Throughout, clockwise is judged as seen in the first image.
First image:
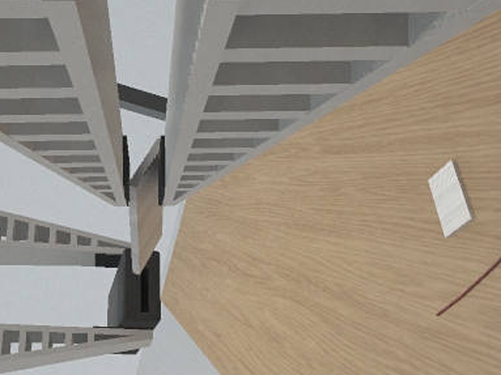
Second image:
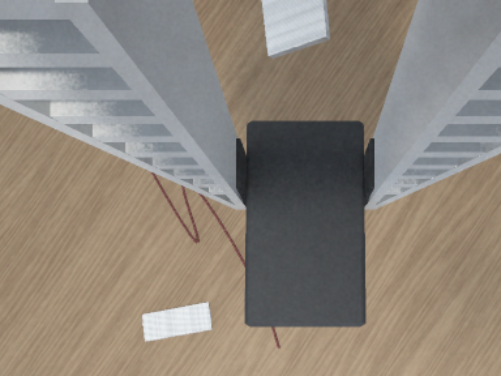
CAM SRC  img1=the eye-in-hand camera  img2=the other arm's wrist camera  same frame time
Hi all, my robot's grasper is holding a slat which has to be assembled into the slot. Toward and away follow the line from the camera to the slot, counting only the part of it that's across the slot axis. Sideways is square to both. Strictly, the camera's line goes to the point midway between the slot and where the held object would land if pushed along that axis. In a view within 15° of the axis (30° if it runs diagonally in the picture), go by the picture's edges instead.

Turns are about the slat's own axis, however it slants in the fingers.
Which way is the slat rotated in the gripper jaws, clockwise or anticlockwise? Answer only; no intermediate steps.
Clockwise
